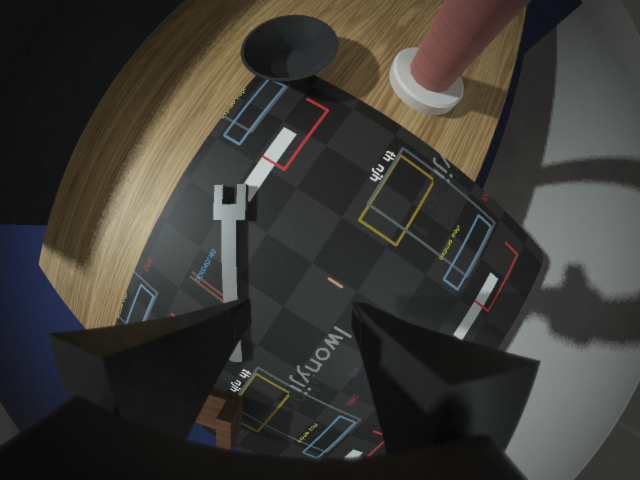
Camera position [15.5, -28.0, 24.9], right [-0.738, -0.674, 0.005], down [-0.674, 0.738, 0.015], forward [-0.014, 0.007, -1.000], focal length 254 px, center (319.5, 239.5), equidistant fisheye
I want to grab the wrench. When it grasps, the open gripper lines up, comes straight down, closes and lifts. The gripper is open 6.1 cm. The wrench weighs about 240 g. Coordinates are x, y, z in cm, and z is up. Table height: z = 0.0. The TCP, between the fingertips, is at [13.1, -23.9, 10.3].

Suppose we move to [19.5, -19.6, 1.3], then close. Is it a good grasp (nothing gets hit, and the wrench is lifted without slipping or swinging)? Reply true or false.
false
